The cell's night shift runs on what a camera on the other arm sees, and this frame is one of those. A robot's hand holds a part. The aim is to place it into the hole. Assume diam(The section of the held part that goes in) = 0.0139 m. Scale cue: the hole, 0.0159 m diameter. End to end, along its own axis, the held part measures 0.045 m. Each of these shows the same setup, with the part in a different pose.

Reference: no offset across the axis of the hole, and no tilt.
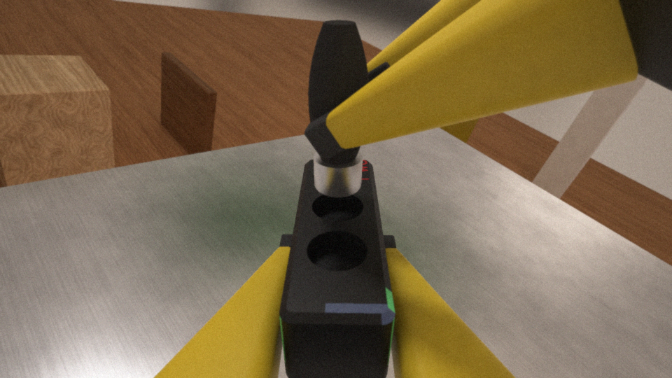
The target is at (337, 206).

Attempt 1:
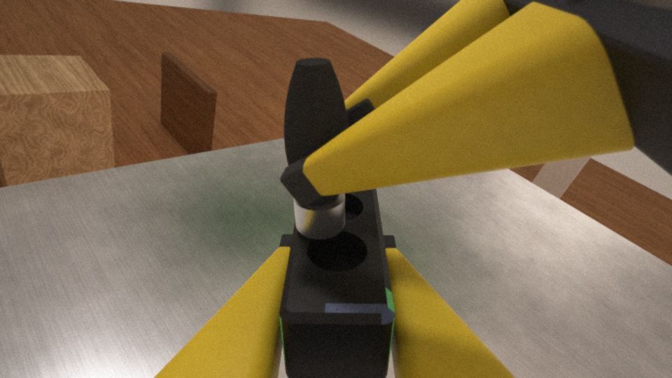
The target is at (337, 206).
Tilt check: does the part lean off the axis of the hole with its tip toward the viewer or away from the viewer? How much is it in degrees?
0.3 degrees toward
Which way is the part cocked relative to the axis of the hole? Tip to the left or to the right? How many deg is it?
1.1 degrees right
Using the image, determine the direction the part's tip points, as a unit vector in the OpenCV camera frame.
[0.01, 0.85, 0.52]

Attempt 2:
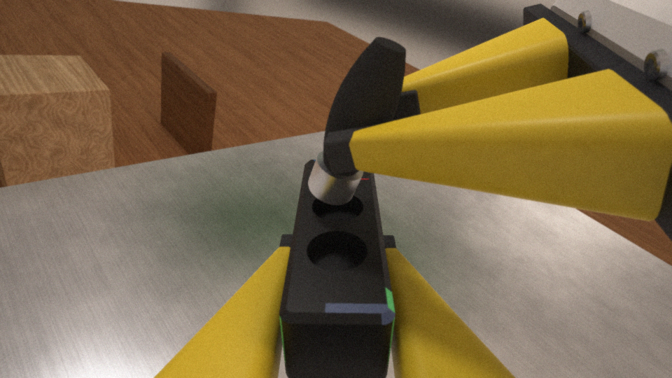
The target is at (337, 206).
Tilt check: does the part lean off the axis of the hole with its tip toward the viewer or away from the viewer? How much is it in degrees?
7.1 degrees away
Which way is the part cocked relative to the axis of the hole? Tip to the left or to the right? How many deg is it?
18.2 degrees left
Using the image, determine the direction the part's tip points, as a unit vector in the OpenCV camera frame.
[-0.32, 0.74, 0.59]

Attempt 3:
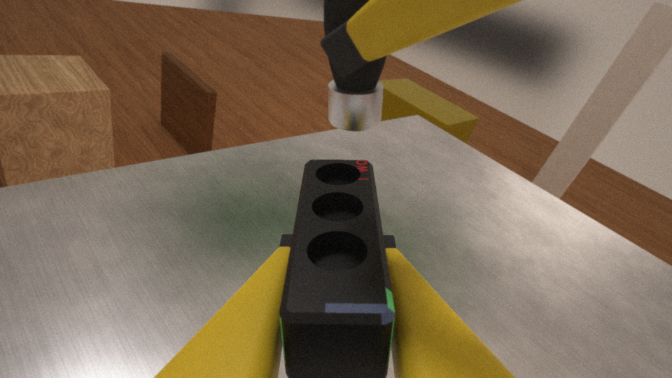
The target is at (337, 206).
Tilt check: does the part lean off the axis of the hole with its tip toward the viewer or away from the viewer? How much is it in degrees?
2.2 degrees away
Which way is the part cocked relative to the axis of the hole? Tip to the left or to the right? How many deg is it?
0.2 degrees left
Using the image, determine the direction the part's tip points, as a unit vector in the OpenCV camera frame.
[-0.01, 0.83, 0.56]

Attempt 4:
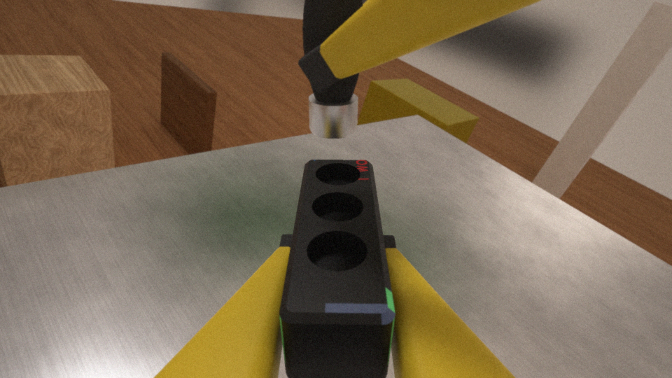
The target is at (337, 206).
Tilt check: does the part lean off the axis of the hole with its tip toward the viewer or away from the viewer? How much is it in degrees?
0.0 degrees
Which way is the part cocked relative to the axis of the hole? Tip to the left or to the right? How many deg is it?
0.0 degrees
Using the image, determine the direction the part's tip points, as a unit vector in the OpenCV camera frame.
[-0.01, 0.85, 0.53]

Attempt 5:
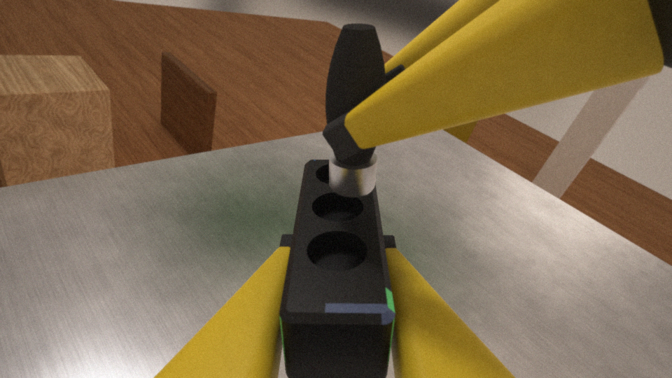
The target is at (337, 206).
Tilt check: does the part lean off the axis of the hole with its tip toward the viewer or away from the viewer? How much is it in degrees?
2.5 degrees away
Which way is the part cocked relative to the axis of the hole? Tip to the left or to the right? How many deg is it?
0.5 degrees left
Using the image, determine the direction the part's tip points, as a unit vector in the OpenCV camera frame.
[-0.01, 0.83, 0.56]

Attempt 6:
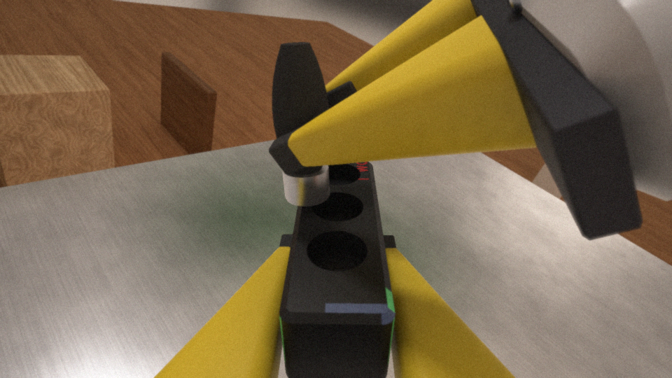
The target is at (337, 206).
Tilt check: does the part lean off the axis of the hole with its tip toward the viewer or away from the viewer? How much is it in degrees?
5.6 degrees toward
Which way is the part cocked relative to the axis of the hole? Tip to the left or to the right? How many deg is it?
2.3 degrees right
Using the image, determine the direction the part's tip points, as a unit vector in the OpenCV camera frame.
[0.04, 0.90, 0.44]

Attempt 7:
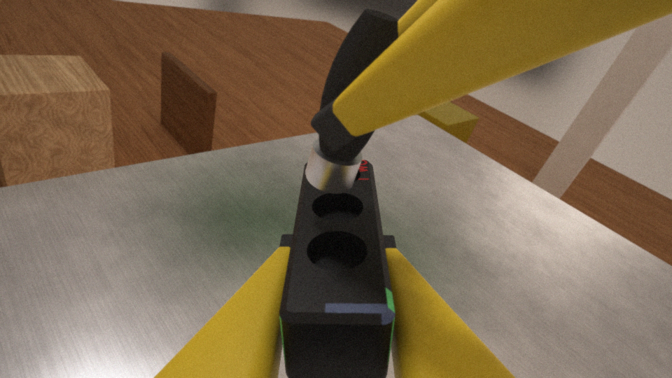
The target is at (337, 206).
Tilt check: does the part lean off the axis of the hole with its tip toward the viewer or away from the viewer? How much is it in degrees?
4.4 degrees away
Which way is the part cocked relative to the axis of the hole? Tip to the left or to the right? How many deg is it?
15.1 degrees left
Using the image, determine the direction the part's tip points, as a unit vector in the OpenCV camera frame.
[-0.27, 0.78, 0.57]
